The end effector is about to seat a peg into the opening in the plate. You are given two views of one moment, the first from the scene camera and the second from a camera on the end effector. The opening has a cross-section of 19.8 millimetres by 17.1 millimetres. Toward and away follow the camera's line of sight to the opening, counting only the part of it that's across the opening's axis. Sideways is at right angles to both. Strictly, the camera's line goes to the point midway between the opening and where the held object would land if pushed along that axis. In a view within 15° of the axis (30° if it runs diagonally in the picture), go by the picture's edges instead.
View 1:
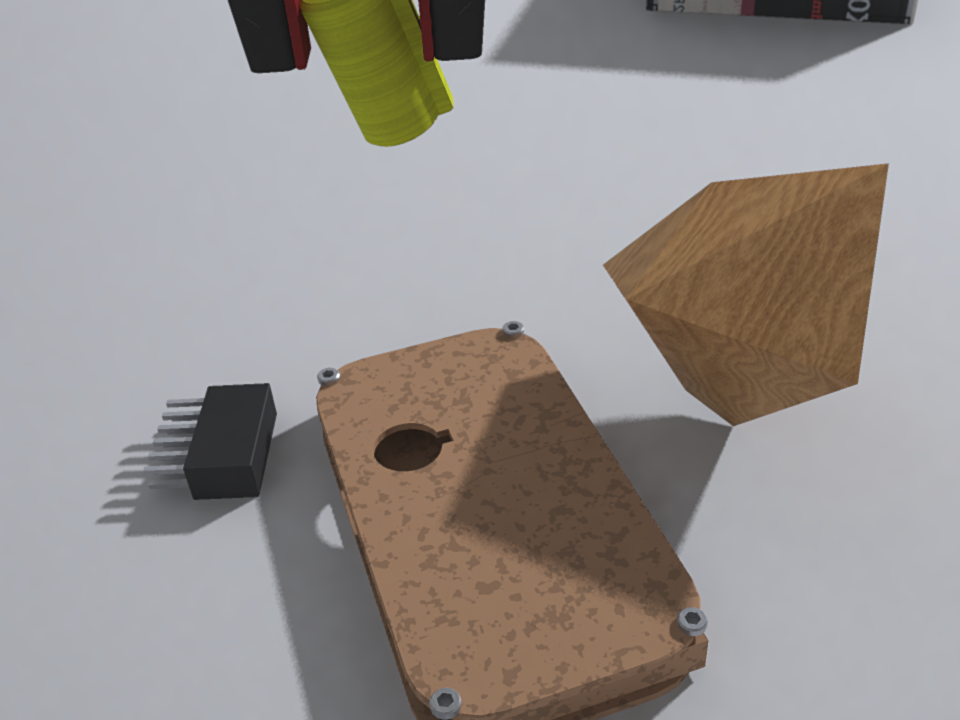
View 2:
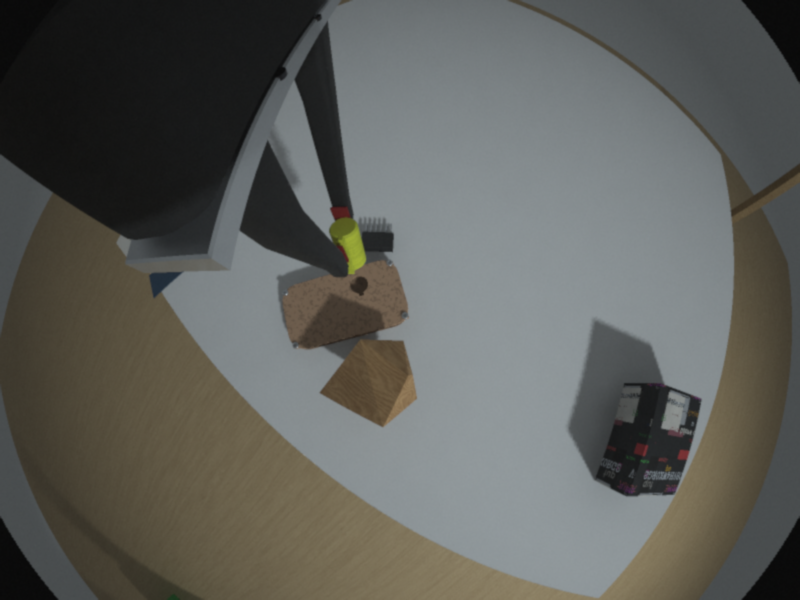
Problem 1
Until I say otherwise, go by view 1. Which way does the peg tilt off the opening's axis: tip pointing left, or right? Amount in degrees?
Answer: right, 16.7°
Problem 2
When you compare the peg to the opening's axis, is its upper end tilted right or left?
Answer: left
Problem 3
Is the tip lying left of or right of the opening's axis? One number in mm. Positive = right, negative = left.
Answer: 8.2
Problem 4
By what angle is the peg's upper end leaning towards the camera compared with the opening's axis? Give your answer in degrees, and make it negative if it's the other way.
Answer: 2.4
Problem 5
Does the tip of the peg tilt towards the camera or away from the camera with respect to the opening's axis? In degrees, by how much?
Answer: away, 2.4°
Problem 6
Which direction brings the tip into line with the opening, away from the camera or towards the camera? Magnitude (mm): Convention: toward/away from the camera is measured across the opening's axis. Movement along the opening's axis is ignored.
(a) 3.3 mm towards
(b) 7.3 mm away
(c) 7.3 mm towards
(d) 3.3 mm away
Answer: c
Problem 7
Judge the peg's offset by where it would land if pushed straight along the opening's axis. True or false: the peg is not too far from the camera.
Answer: False
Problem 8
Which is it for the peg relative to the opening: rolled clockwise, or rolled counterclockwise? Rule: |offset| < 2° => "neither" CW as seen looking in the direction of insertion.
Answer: clockwise
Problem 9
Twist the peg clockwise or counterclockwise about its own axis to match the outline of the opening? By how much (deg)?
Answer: counterclockwise, 17.3°
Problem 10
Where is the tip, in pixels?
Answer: (403, 124)
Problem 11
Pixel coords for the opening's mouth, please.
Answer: (407, 446)
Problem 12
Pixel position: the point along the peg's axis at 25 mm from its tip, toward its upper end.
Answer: (352, 13)
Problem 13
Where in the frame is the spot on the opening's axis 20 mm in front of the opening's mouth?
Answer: (398, 384)
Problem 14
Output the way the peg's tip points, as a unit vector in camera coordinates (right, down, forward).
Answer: [0.34, 0.68, 0.65]
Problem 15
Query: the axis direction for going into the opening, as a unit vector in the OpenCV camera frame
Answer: [0.06, 0.77, 0.63]
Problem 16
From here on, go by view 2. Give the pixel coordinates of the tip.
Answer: (353, 260)
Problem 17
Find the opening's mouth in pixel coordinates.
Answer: (358, 284)
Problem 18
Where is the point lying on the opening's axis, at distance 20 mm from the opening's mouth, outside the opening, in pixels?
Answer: (355, 278)
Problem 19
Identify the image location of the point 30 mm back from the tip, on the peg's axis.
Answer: (343, 228)
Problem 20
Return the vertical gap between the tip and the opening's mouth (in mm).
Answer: 81.8 mm
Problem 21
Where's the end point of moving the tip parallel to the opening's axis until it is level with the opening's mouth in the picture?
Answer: (367, 292)
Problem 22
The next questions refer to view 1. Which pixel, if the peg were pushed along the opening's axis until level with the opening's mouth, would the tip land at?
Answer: (438, 422)
